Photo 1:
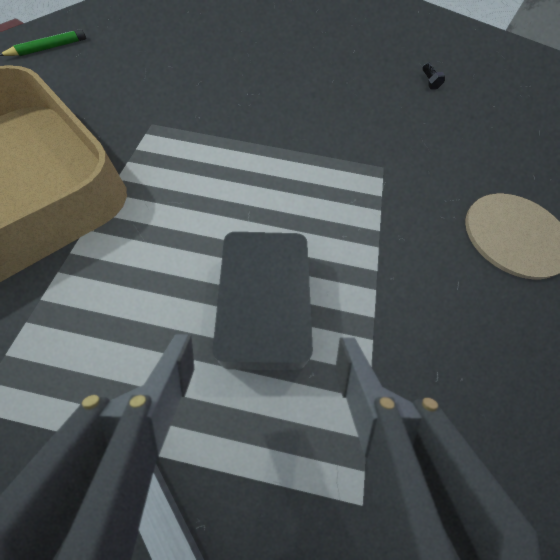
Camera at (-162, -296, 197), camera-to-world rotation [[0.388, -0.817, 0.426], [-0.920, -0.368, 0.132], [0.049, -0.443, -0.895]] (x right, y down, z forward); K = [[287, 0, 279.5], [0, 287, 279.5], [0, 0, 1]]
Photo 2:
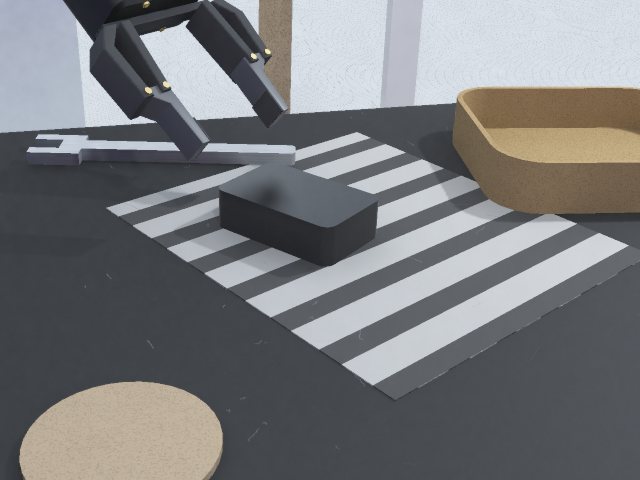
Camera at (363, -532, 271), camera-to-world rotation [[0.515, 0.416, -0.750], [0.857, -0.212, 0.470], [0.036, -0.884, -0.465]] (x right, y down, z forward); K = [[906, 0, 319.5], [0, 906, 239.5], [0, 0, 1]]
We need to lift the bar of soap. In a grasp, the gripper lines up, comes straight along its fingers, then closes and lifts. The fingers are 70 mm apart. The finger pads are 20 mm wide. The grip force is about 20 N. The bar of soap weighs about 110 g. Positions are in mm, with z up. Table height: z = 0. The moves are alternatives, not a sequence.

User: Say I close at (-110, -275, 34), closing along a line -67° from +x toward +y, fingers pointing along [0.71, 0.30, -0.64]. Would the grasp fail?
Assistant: Yes

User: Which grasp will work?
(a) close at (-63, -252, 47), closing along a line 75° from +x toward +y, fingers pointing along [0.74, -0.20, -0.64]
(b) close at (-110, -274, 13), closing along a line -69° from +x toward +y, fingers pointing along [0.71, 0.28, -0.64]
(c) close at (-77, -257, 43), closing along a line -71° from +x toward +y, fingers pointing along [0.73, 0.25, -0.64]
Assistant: (b)

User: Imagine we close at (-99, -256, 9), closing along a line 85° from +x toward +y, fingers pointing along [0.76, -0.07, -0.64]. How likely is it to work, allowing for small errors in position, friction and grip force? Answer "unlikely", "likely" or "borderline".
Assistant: unlikely

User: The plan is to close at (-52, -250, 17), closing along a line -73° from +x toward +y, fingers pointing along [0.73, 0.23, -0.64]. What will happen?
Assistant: It's held firmly, and lifts cleanly.

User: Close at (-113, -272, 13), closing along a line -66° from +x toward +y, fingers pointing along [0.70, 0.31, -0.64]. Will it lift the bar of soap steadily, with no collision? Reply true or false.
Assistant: true

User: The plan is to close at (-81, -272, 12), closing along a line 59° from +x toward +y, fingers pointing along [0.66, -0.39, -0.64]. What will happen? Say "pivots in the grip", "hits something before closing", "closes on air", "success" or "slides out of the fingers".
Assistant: hits something before closing

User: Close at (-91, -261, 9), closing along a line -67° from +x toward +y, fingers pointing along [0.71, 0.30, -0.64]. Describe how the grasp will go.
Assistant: It's held firmly, and lifts cleanly.

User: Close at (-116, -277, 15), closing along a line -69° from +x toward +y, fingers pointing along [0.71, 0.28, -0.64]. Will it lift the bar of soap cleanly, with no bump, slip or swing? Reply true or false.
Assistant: true
